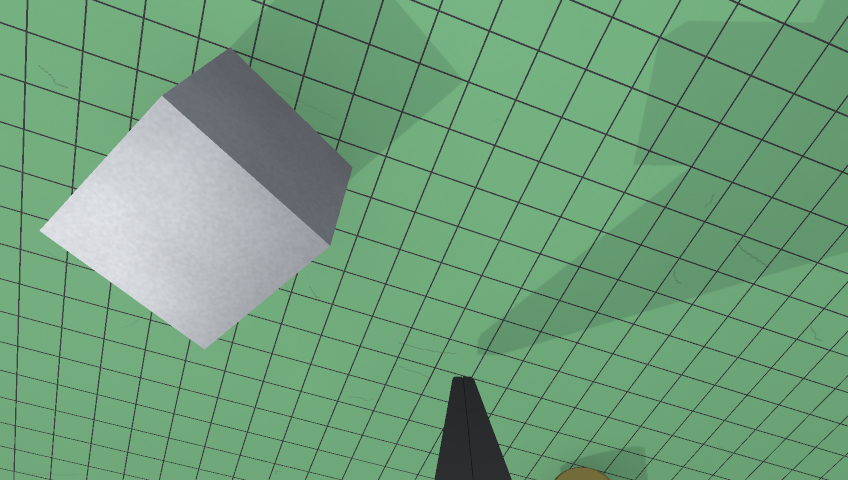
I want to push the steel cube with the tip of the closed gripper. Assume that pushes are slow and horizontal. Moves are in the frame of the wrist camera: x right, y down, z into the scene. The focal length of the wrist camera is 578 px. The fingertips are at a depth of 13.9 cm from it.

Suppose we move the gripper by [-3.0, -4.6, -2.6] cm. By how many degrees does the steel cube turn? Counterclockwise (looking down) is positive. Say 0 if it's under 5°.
24
